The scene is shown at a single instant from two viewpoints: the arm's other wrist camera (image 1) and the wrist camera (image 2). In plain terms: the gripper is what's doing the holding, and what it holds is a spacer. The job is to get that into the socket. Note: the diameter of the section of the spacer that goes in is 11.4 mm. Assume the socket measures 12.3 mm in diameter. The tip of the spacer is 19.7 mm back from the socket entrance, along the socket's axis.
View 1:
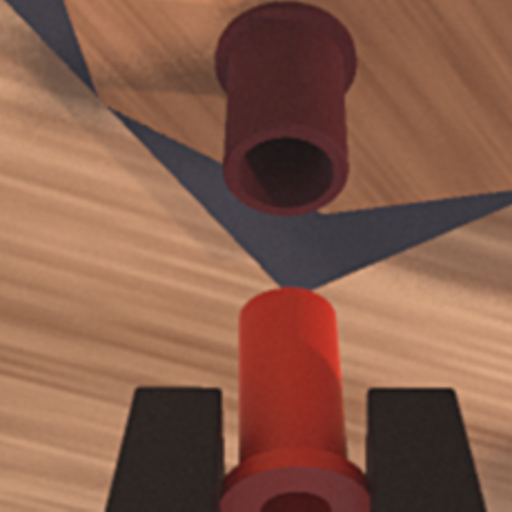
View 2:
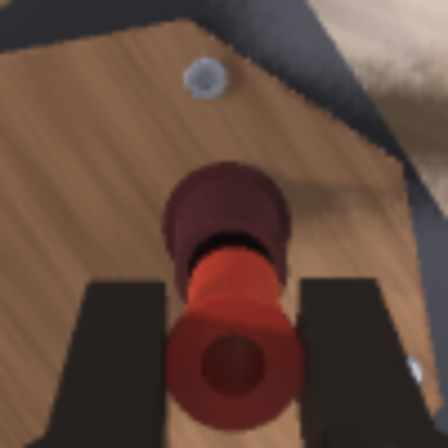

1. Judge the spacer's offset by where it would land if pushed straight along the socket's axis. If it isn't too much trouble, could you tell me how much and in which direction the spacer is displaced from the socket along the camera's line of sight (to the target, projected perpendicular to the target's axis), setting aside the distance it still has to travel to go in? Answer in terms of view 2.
4 mm toward the camera
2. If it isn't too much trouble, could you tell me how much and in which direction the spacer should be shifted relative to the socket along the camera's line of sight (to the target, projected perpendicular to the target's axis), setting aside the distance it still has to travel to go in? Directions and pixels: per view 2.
4 mm away from the camera
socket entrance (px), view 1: (285, 173)
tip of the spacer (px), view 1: (287, 320)
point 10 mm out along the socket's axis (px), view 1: (285, 232)
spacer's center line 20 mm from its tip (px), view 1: (294, 478)
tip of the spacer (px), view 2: (234, 291)
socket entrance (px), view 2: (231, 272)
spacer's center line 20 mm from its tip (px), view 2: (233, 352)
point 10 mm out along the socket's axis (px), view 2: (233, 297)
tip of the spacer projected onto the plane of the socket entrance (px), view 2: (229, 243)
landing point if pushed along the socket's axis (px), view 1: (287, 197)
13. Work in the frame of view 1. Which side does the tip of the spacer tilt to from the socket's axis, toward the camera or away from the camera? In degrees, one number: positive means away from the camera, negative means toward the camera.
0
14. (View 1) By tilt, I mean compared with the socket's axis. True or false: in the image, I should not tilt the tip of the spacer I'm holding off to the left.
True
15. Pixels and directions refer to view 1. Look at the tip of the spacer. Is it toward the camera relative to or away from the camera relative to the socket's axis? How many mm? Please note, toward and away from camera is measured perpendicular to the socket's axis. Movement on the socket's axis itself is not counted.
away, 4 mm
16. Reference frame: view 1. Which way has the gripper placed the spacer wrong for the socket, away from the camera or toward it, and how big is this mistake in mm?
Away from the camera, 4 mm.
